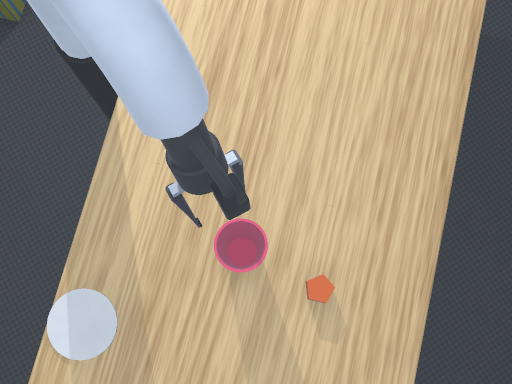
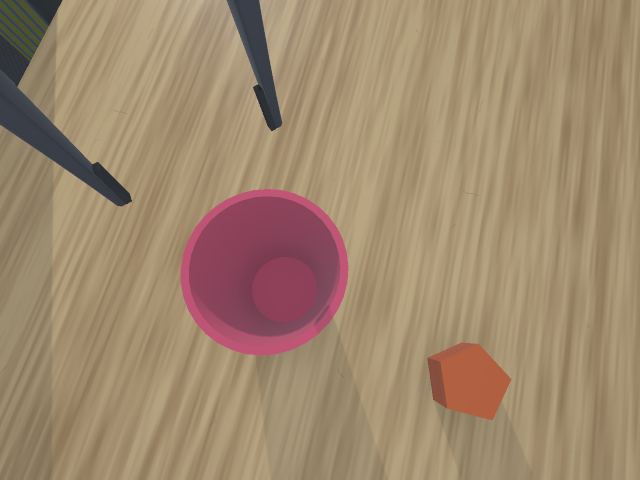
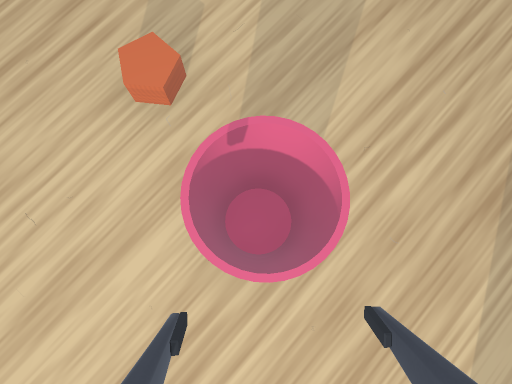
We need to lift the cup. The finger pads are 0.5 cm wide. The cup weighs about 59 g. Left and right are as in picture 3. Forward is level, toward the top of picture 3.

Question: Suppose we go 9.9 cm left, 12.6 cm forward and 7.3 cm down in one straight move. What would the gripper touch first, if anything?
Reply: The cup
